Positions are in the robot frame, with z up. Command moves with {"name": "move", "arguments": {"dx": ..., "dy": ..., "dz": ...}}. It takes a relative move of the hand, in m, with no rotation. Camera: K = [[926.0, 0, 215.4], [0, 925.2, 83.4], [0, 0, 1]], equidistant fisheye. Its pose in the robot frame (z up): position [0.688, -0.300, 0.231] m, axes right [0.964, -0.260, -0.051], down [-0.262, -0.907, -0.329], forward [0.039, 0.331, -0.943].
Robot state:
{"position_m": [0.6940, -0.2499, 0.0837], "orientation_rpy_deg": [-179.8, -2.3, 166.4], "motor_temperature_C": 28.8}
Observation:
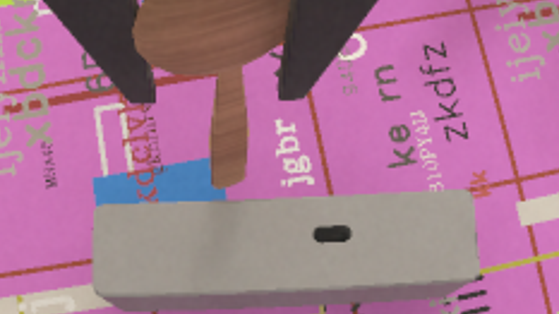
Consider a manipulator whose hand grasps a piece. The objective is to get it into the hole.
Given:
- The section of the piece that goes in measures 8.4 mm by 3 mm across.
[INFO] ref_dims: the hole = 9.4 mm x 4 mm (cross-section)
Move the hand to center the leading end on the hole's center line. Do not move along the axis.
{"name": "move", "arguments": {"dx": 0.0206, "dy": -0.0188, "dz": 0.0000}}
